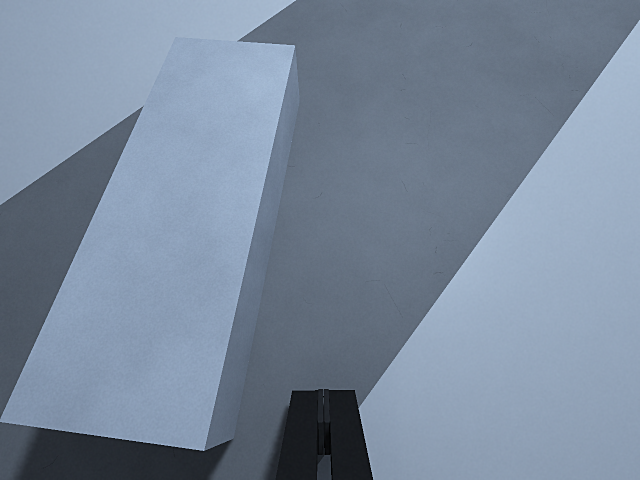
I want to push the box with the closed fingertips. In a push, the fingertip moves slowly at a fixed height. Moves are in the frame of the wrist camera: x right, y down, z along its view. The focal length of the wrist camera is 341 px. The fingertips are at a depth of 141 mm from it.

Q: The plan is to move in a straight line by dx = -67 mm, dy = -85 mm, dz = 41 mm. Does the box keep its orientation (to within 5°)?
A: No.

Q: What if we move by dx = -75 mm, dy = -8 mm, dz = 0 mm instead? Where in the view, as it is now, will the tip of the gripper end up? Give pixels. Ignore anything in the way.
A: (143, 382)

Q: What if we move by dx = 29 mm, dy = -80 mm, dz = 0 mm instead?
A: (393, 208)
